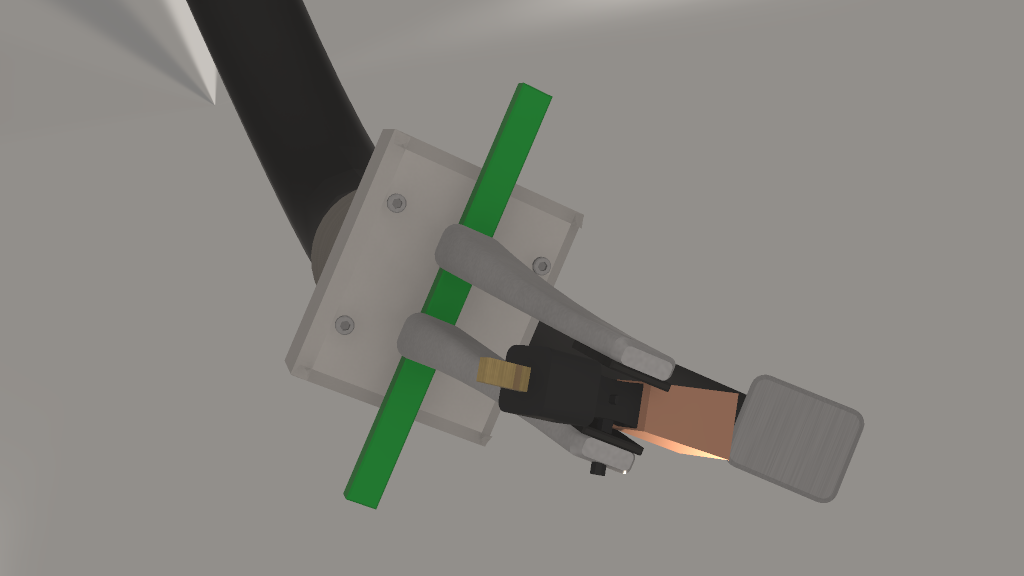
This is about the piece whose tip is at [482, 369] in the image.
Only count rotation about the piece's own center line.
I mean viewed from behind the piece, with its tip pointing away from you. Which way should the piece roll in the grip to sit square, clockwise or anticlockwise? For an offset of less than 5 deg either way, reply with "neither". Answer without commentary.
Anticlockwise
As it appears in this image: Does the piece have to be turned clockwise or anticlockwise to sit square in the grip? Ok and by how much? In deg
Clockwise, 16 deg
